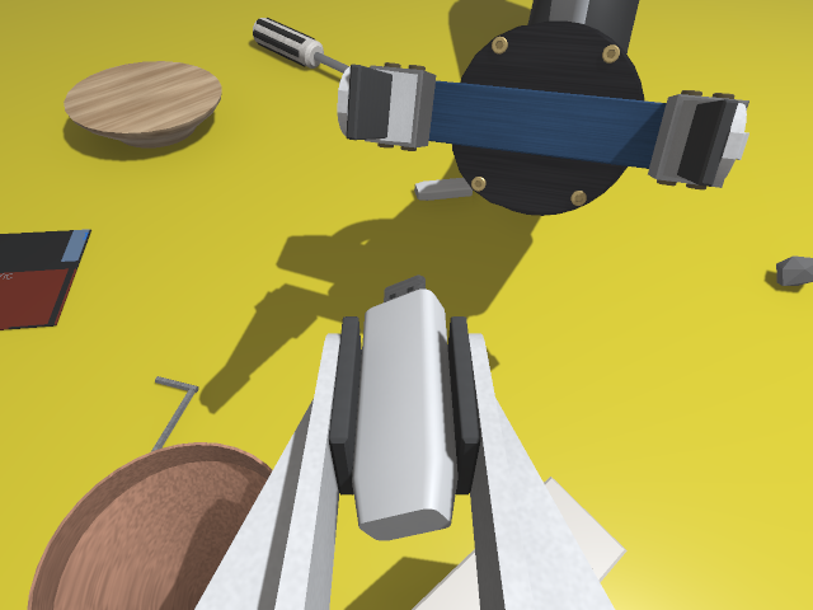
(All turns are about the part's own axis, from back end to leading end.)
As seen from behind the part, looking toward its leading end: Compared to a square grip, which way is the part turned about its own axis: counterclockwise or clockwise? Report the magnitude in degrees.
Counterclockwise, 28 degrees

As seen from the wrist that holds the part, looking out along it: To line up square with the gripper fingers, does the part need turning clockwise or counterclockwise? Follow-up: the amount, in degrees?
Clockwise, 28 degrees

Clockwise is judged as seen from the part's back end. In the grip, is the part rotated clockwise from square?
No

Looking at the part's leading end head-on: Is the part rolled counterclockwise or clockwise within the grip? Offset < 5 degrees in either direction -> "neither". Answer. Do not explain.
Clockwise
